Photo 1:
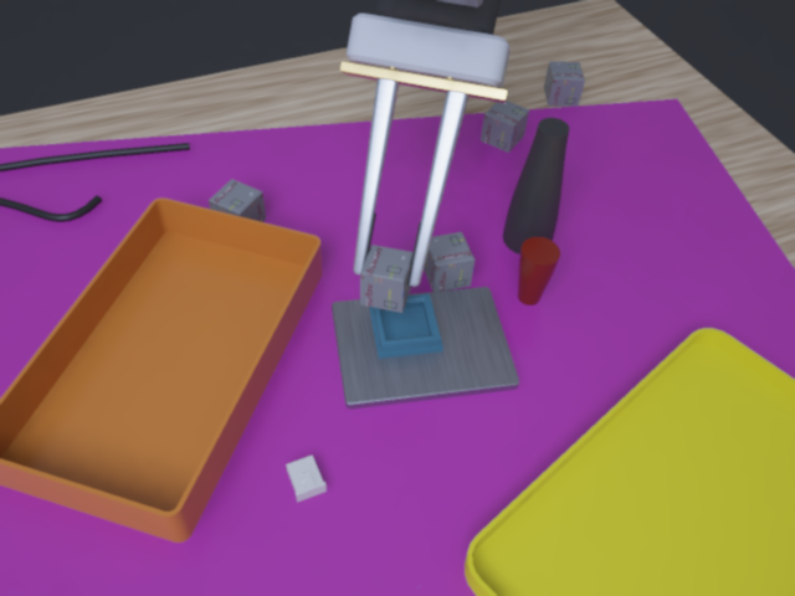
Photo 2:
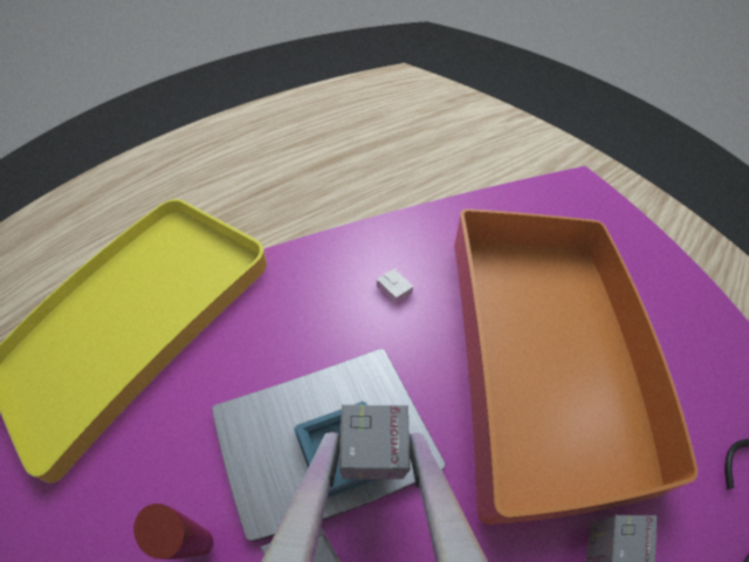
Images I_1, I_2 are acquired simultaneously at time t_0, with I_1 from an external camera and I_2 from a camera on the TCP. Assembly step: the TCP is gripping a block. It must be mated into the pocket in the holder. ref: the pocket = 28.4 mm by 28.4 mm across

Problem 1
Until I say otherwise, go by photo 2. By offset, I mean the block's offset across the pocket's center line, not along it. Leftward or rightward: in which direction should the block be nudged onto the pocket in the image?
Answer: Leftward

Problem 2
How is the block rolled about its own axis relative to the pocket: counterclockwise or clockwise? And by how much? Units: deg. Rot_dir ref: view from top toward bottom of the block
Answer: clockwise, 23 degrees
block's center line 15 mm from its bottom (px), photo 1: [387, 277]
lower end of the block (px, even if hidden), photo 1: [386, 294]
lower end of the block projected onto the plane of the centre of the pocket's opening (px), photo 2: [373, 457]
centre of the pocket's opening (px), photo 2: [342, 445]
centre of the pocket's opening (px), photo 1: [406, 318]
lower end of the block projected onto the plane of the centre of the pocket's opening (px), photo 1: [386, 306]
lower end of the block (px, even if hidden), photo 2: [373, 451]
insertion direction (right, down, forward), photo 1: [-0.04, 0.65, 0.76]
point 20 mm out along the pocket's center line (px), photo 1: [407, 298]
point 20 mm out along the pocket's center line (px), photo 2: [339, 432]
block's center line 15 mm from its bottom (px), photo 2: [374, 444]

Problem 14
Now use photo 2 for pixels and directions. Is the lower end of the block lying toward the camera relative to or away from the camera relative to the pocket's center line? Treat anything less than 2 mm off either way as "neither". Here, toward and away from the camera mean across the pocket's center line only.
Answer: toward

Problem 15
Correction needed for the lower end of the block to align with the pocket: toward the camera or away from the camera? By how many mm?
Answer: away, 8 mm
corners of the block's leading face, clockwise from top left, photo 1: [372, 278], [410, 285], [401, 312], [362, 304]

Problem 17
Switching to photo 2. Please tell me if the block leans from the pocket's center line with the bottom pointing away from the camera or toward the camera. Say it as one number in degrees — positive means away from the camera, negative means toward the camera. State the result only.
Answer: 4

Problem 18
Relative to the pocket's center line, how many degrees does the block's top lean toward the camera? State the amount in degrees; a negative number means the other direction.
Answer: 4
